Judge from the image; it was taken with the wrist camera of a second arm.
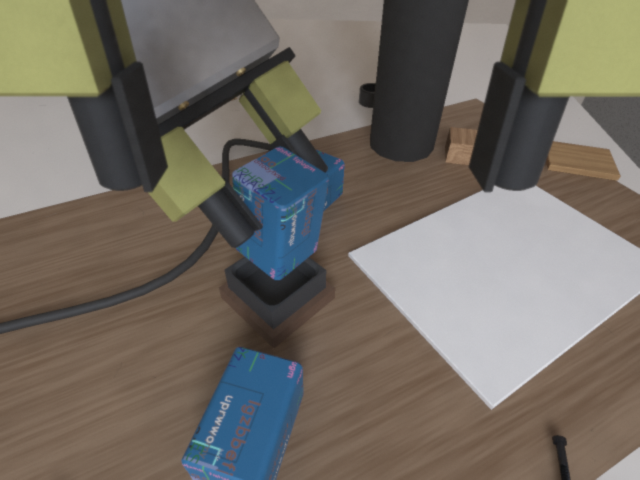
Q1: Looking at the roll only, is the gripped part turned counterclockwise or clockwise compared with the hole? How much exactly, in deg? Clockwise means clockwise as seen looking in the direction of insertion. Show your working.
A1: Across its bottom, its midline runs from [256, 233] to [298, 264]
Matched to the hole, that would run from [258, 232] to [296, 265]
So it's rolled about 5° counterclockwise
=> 5 degrees counterclockwise
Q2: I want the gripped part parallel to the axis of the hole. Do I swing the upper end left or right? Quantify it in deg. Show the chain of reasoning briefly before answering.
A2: Bottom at [276, 248]
50 mm back along its center line: [281, 181]
If it were straight, that would be at [270, 177]
The difference has a component of 10.2 px right
At about 2.05 px/mm, that's 10.2 / 2.05 = 5.0 mm
Its upper end leans asin(5.0 / 50) = 6° that way, so its bottom points left
=> 6 degrees left
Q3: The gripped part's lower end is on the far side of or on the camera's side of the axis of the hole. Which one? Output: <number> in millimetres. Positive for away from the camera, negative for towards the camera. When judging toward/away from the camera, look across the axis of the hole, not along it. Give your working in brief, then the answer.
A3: Bottom at [276, 248], hole at [275, 269]
Gap along the axis ≈ 16.5 mm
Pushed straight in, it lands at [278, 267]
Its miss has a component of 1.9 px away from the camera
Scale that way ≈ 1.24 px/mm
Offset = 1.9 / 1.24 = 1.5 mm
=> 1.5
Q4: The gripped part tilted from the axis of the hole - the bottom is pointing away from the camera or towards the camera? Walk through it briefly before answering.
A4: If it were straight, the gripped part would be seen about 44° from end-on
It's seen about 41° from end-on
Its upper end leans 44 - 41 = 3° towards the camera, so its bottom points away from the camera
=> Away
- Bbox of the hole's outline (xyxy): [231, 239, 318, 305]
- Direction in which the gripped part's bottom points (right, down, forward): [-0.12, 0.68, 0.73]
